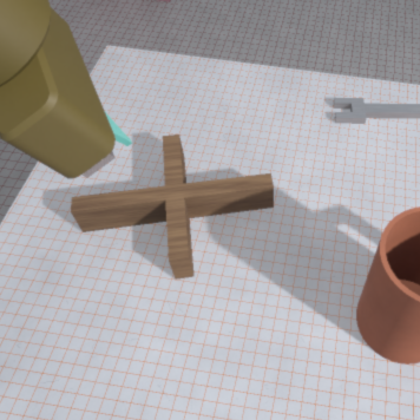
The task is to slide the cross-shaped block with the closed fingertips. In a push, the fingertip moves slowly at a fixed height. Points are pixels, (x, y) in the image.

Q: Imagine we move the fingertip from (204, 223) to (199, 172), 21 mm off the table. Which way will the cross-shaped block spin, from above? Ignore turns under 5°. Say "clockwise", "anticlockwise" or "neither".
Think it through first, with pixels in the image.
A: In the image, it goes mostly up.
The center of mass is at (177, 202). Projected to the push's height, it's at (176, 198).
The push's line passes right of the center of mass.
Pushing up, right of the center of mass, turns it counterclockwise.
Answer: anticlockwise
